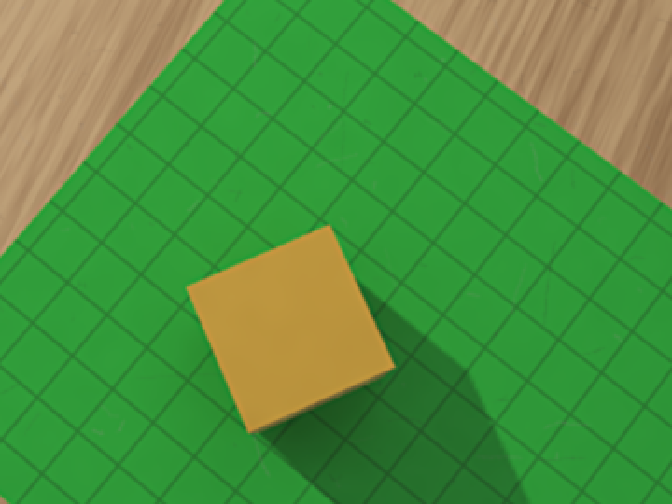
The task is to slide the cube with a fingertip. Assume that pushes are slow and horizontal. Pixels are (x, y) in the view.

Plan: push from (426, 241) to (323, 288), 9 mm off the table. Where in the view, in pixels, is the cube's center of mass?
(291, 335)

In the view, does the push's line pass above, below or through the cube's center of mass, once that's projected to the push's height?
Above it

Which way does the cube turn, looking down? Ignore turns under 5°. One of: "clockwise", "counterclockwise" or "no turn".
counterclockwise
